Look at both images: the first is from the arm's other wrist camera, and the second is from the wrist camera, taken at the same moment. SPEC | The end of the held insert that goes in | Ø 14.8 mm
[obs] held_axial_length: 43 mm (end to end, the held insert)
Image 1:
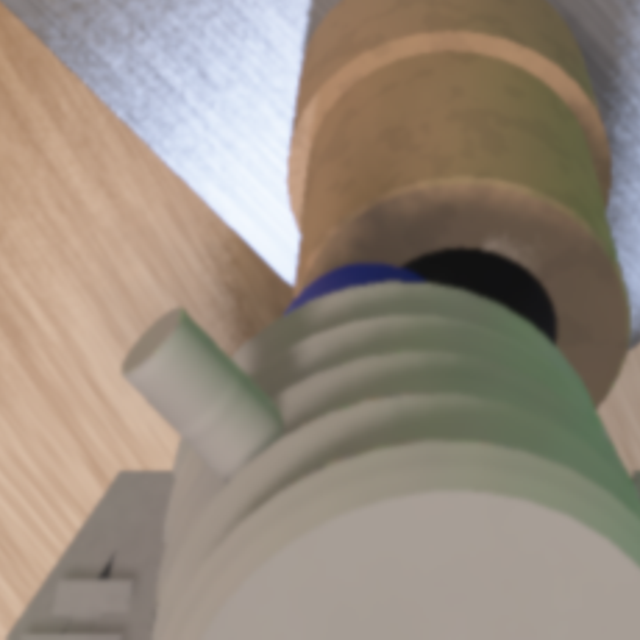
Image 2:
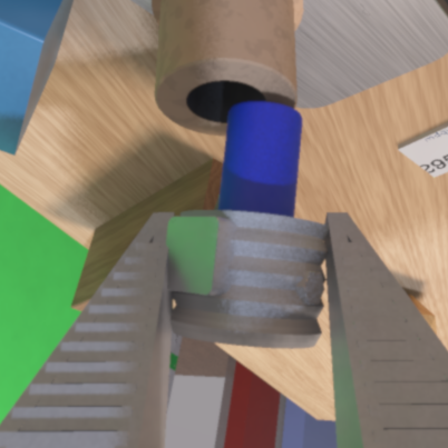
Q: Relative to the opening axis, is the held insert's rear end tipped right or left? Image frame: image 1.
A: Right

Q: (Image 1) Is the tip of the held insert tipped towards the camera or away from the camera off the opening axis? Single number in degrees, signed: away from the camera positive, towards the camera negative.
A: +13
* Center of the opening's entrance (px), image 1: [461, 331]
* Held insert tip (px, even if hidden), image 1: [365, 348]
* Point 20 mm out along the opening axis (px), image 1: [476, 524]
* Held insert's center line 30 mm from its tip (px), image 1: [407, 582]
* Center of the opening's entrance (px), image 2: [226, 103]
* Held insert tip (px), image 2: [265, 113]
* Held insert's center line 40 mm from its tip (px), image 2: [245, 318]
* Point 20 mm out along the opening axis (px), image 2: [224, 196]
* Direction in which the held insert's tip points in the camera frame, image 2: [0.10, -0.99, 0.14]
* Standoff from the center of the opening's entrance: 2.3 mm
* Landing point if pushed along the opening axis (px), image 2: [265, 103]
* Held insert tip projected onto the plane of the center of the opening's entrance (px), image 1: [365, 329]

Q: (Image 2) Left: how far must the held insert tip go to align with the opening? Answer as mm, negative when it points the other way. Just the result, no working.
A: +7.8

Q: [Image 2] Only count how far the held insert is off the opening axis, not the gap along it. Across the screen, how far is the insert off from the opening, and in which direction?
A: 7.8 mm to the right
